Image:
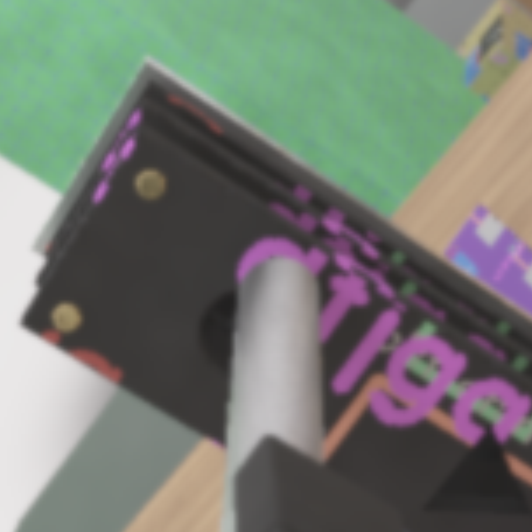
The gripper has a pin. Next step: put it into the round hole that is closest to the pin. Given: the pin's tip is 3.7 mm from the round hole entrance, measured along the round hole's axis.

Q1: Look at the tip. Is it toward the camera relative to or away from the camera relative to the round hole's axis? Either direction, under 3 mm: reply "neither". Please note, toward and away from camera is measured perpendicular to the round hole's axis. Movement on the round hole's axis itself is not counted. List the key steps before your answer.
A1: Tip at (278, 294), round hole at (245, 335)
Gap along the axis ≈ 3.7 mm
Pushed straight in, it lands at (277, 287)
Its miss has a component of 43.4 px toward the camera
Scale that way ≈ 6.4 px/mm
Offset = 43.4 / 6.4 = 6.8 mm
Answer: Toward
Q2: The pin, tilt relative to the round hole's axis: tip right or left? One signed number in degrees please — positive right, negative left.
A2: 4
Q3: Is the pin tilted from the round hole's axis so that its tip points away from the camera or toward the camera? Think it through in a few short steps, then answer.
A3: If it were straight, the pin would be seen about 18° from end-on
It's seen about 27° from end-on
Its rear end leans 27 - 18 = 9° away from the camera, so its tip points toward the camera
Answer: Toward
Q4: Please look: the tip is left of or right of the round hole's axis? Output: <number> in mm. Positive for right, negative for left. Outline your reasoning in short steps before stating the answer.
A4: Tip at (278, 294), round hole at (245, 335)
Gap along the axis ≈ 3.7 mm
Pushed straight in, it lands at (277, 287)
Its miss has a component of 37.8 px right
Scale that way ≈ 6.67 px/mm
Offset = 37.8 / 6.67 = 5.7 mm
Answer: 5.7
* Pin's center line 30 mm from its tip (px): (276, 401)
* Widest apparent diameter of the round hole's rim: 88 px
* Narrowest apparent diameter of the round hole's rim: 83 px
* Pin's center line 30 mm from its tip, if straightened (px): (290, 365)
